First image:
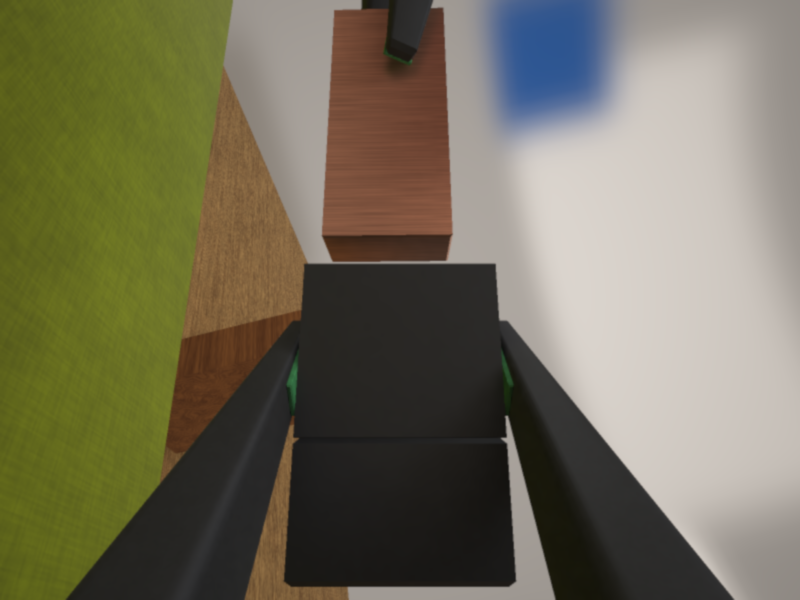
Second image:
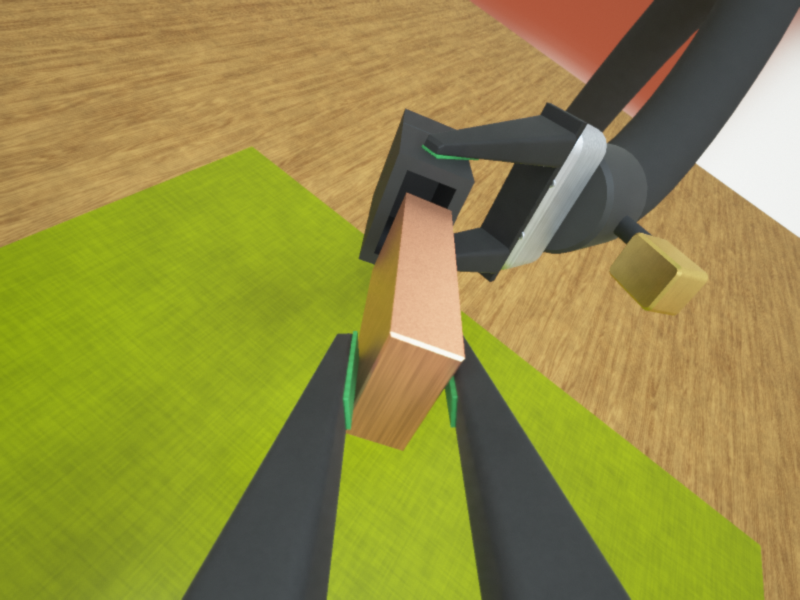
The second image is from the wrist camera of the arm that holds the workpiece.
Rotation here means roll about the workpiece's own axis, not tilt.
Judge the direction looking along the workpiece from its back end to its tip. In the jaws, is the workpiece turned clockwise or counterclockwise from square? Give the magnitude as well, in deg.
Clockwise, 23 degrees
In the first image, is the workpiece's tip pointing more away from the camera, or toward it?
Toward
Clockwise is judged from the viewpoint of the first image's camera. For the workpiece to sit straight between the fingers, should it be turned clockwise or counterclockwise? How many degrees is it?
Clockwise, 23 degrees
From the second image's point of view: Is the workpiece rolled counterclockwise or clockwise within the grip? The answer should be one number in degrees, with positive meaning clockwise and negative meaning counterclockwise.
23
